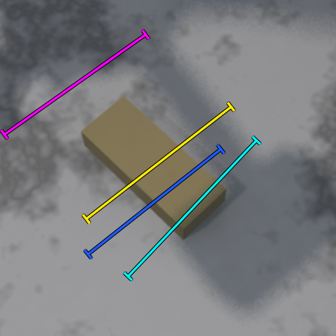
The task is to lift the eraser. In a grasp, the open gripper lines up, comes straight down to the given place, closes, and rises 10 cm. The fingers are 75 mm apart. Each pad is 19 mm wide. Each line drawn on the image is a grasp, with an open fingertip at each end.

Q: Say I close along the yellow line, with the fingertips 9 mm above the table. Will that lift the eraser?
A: Yes
